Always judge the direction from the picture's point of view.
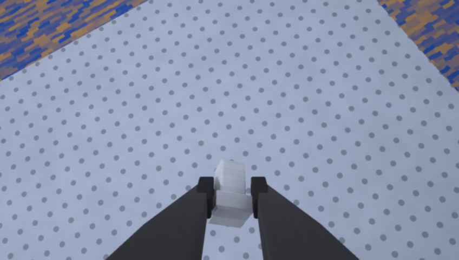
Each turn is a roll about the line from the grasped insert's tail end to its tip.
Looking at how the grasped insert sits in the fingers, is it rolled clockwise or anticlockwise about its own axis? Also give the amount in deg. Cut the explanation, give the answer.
Clockwise, 18°
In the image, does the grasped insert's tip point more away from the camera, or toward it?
Away
